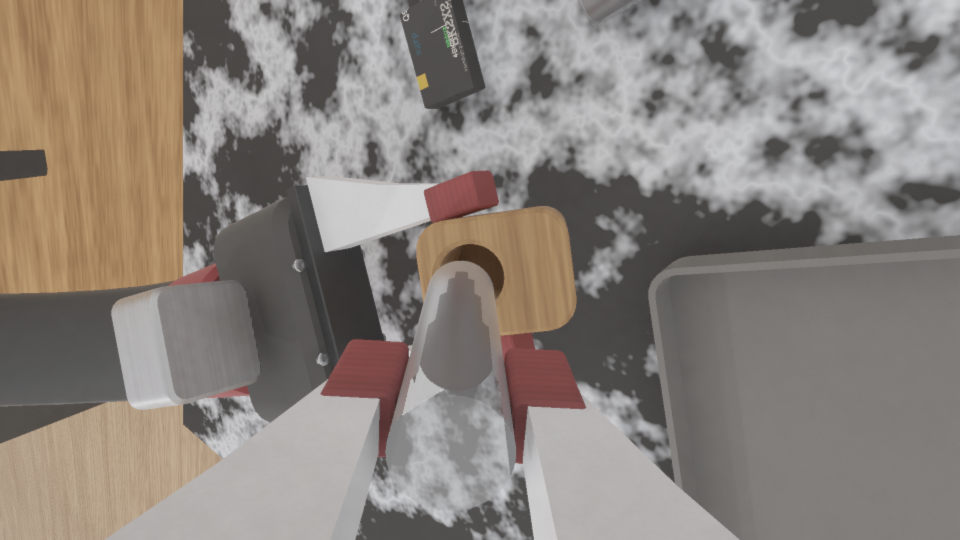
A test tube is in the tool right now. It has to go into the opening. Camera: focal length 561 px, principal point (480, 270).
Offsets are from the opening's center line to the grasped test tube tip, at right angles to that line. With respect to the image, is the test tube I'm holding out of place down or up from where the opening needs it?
down

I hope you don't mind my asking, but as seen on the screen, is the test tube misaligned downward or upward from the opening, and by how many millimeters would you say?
Downward, 2.0 mm

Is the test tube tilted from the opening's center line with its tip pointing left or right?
left

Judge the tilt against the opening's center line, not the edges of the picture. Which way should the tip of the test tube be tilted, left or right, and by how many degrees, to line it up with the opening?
Right, 9 degrees

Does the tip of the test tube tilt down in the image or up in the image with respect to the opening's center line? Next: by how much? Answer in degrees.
up, 7 degrees

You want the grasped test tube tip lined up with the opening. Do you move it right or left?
right

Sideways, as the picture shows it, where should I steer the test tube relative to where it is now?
Further right
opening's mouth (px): (470, 278)
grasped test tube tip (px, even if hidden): (460, 291)
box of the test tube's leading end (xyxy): [431, 263, 490, 319]
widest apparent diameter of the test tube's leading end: 59 px
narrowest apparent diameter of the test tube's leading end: 56 px
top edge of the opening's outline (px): (470, 244)
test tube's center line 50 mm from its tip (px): (455, 379)
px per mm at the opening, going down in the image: 3.7
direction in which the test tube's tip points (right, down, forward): [-0.02, -0.25, 0.97]
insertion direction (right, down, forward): [0.14, -0.12, 0.98]

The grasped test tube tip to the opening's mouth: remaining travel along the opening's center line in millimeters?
Unclear from nearly end-on: probably 8 to 24 mm. A side view would settle it.
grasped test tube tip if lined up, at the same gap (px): (463, 284)
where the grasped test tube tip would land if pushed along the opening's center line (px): (467, 285)
